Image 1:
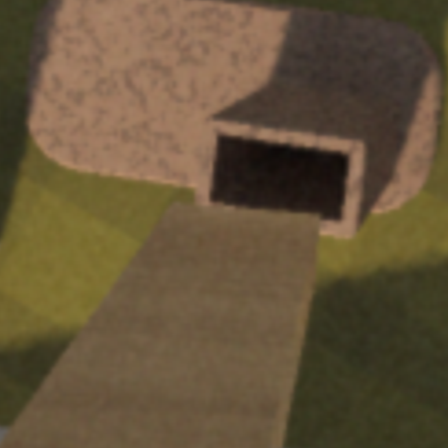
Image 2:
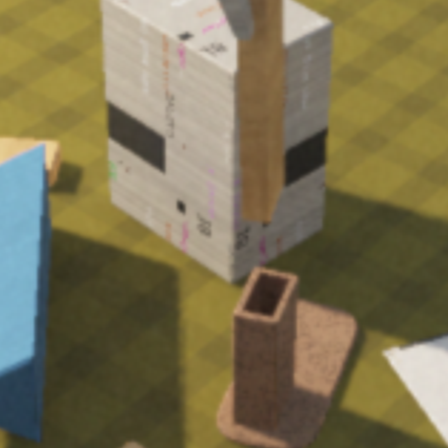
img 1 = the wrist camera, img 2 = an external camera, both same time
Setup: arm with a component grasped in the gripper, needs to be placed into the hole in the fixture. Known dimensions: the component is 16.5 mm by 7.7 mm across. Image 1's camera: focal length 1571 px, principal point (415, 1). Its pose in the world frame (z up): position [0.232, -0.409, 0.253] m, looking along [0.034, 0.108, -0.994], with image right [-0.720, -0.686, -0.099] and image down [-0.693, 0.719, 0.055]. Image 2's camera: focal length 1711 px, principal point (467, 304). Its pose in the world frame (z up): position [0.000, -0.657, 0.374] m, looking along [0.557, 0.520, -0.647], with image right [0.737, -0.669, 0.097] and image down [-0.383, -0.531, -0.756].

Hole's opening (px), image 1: (279, 177)
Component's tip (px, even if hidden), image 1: (244, 240)
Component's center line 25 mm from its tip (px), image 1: (220, 297)
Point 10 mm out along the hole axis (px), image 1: (265, 190)
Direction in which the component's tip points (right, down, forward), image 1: [-0.01, -0.07, 1.00]
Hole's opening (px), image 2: (266, 294)
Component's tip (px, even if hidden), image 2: (263, 203)
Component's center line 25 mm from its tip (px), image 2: (262, 135)
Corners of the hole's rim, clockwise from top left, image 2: (259, 271), (290, 278), (273, 317), (241, 310)
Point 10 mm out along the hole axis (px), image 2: (267, 267)
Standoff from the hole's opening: 35.0 mm
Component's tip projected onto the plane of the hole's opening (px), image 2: (260, 299)
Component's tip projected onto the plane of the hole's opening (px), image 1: (298, 186)
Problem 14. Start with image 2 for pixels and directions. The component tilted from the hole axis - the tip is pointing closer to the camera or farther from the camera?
Farther
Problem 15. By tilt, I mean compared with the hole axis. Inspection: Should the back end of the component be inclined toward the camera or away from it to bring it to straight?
The back end should be inclined 6° away from the camera.
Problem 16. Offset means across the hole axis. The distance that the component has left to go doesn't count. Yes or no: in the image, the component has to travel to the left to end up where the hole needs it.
No
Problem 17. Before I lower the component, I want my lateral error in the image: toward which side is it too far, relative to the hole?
The left.
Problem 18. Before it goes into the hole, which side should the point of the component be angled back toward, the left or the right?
It should be angled back toward the left.
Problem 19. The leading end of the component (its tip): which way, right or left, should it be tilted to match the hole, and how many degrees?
Left, 2°
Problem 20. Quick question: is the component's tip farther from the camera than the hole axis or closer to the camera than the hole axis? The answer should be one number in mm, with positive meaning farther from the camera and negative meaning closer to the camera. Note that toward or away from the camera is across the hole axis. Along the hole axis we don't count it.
-2.4
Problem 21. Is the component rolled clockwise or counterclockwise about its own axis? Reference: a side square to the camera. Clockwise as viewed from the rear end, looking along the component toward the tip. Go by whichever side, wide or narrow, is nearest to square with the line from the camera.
Clockwise
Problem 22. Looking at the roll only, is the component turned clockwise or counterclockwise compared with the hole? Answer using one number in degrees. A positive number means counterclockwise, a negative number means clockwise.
+2
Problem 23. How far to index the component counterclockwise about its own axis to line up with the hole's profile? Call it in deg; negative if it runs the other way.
-2
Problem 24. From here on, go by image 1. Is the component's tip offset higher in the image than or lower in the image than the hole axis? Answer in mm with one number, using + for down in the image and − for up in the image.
+1.2
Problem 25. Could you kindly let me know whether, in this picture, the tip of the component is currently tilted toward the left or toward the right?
The tip is tilted toward the left.
